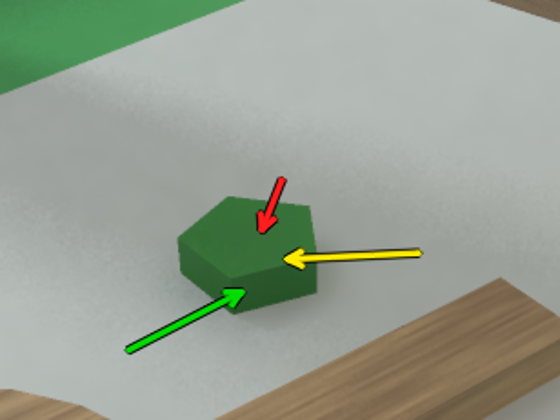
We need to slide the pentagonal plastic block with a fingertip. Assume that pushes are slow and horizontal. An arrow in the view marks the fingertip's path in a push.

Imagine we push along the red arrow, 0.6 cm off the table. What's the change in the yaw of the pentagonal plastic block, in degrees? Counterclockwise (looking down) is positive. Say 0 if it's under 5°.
0
